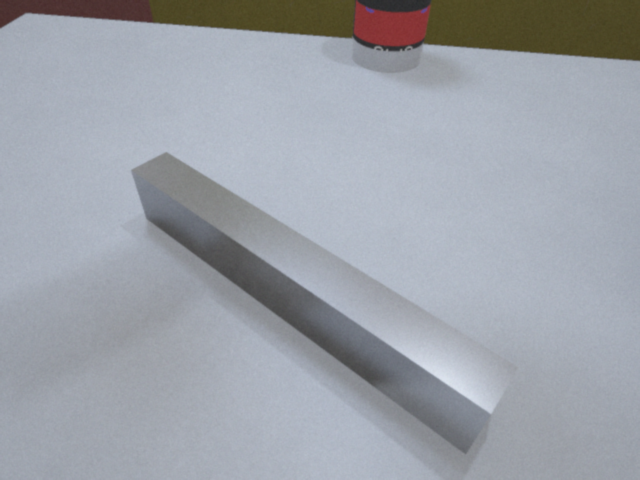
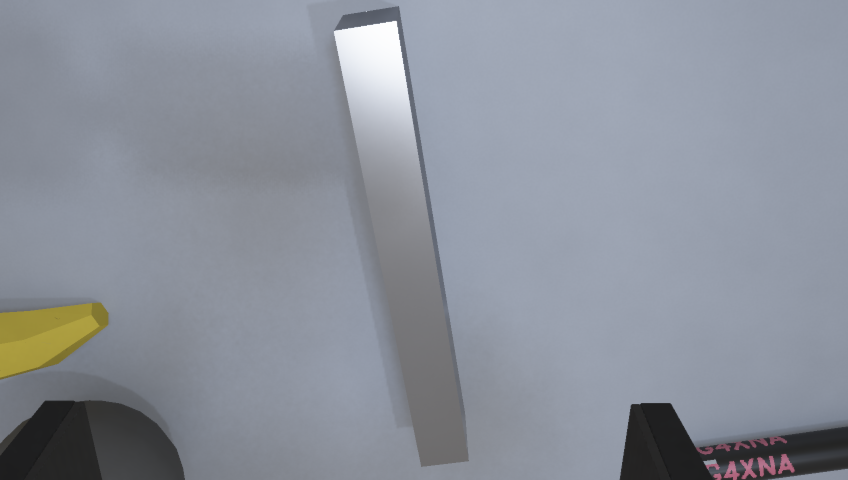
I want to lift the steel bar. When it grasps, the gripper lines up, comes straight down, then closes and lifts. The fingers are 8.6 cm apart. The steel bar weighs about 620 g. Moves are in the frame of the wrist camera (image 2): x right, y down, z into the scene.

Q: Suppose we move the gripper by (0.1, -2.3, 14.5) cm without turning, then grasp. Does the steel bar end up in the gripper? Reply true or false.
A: true

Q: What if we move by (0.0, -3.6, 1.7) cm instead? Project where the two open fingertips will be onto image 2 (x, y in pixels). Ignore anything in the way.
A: (137, 238) and (598, 240)

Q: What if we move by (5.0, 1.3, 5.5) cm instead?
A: (407, 444) and (770, 446)

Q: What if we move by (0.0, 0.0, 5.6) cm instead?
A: (198, 390) and (560, 392)

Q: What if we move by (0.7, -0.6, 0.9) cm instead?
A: (160, 406) and (647, 408)
